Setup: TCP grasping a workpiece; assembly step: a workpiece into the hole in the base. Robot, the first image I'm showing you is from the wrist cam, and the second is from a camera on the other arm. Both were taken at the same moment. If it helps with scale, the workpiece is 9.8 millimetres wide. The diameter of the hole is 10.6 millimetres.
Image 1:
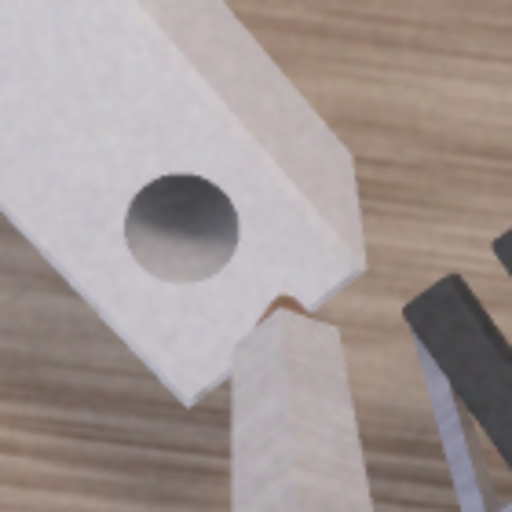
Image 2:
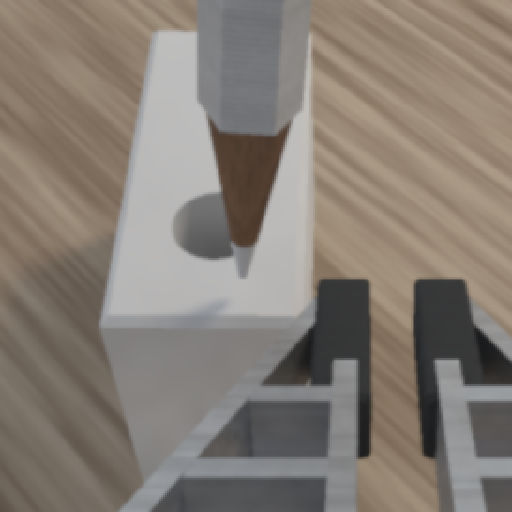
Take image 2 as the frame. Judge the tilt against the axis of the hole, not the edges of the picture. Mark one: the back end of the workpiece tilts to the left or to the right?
right

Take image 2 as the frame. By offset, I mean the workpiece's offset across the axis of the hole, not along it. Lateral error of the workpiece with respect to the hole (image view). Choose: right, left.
Right

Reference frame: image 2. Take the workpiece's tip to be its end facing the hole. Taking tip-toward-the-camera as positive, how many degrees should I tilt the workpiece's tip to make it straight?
-4 degrees

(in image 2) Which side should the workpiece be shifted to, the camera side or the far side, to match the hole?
The far side, 10 mm.

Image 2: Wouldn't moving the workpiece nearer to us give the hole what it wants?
No
